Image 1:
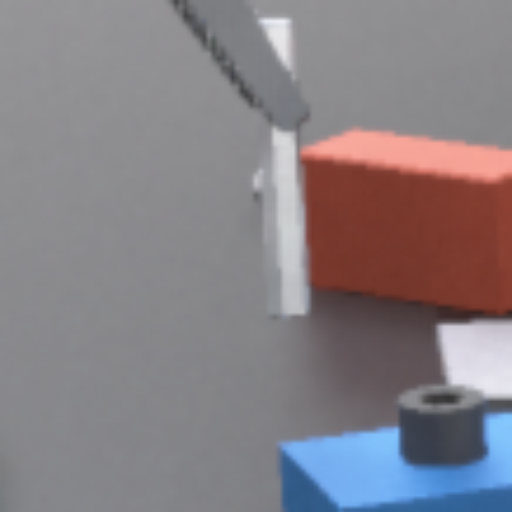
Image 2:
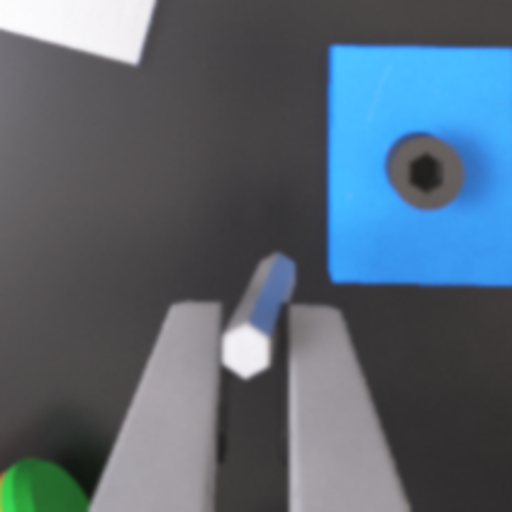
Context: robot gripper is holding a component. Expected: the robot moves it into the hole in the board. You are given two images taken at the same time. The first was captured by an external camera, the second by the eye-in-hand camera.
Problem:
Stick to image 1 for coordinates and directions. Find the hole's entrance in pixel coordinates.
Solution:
(441, 398)
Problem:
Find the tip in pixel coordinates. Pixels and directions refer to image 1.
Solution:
(289, 315)
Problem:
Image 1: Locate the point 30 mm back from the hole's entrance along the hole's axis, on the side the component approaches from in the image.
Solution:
(430, 178)
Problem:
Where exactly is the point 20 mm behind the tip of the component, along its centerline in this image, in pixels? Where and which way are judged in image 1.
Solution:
(280, 168)
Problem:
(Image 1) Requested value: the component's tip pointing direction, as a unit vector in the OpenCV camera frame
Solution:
[0.03, 0.98, 0.21]
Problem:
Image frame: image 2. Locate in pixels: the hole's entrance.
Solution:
(427, 173)
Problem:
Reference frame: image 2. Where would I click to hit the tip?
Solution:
(278, 271)
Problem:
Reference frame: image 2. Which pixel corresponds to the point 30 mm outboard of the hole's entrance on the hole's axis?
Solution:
(469, 207)
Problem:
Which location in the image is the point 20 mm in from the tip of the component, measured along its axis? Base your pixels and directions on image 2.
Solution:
(264, 305)
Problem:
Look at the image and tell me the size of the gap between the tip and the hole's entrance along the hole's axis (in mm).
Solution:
7 mm
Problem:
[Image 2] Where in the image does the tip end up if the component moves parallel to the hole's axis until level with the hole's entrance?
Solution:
(277, 260)
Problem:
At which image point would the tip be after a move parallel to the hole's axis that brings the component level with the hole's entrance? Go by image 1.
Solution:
(292, 364)
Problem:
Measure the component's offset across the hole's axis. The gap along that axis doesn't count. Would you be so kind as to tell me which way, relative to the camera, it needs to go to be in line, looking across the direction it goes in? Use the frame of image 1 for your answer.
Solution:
Toward the camera
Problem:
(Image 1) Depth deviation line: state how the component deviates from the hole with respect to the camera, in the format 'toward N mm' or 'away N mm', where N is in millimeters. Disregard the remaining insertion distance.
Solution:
away 19 mm
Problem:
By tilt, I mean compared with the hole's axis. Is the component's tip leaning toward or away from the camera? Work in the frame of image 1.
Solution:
It's leaning toward the camera.
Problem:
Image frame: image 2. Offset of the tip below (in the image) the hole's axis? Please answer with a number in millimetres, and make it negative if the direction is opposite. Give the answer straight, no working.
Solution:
13
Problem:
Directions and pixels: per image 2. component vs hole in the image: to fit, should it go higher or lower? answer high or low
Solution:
high
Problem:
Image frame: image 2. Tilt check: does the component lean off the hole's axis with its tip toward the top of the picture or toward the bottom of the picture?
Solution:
down
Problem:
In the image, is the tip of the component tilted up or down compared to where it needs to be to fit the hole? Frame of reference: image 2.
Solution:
down
